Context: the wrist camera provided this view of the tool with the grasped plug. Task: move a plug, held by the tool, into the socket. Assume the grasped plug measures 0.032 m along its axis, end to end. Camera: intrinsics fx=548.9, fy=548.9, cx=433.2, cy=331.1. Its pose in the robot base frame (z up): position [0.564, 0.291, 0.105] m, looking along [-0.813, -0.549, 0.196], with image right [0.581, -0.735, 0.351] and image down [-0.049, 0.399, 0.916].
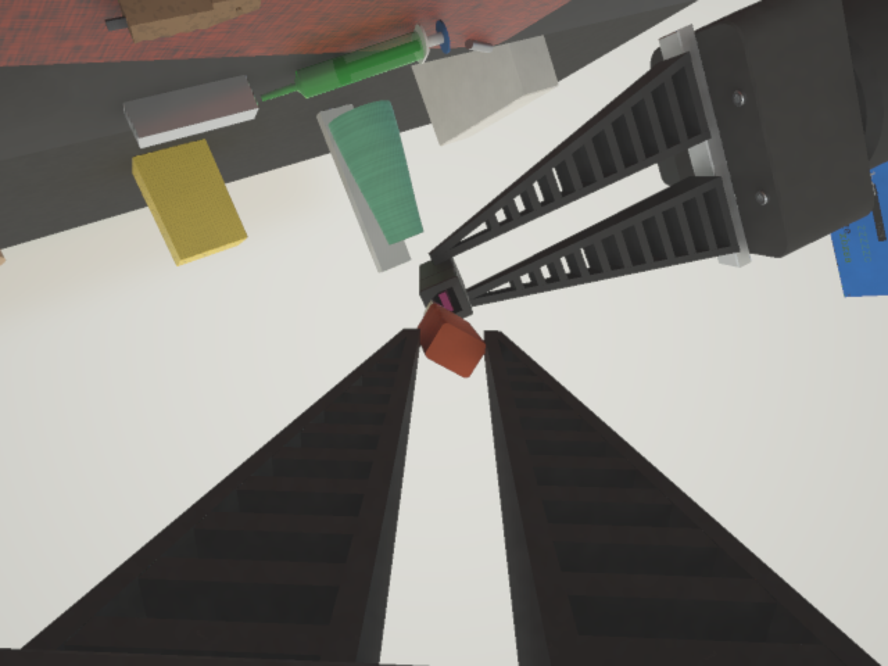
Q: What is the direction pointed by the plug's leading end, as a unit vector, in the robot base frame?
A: [-0.84, -0.53, -0.12]
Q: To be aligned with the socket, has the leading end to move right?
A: yes
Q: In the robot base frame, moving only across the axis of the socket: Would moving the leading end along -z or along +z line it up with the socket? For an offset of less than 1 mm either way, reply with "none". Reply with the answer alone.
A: none
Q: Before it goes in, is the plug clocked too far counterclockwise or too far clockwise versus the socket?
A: counterclockwise
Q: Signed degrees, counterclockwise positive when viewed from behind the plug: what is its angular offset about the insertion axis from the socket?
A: +35
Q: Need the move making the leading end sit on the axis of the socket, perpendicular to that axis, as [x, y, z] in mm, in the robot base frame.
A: [2.3, -2.8, -0.1]
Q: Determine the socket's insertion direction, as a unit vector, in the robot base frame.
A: [-0.77, -0.63, -0.12]
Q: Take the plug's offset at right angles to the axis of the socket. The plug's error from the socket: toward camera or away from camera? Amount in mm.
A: Away from camera, 1 mm.
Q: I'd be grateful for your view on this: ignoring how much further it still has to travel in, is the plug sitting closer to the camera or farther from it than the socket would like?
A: farther
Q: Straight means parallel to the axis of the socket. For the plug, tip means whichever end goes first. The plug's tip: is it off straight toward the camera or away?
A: Away, by 2°.
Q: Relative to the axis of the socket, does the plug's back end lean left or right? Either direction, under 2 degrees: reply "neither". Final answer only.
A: right
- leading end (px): [436, 316]
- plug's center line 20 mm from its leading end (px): [447, 336]
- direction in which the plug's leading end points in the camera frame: [-0.14, -0.27, 0.95]
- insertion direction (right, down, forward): [-0.02, -0.33, 0.95]
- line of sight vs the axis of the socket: 16 degrees
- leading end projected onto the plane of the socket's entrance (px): [435, 307]
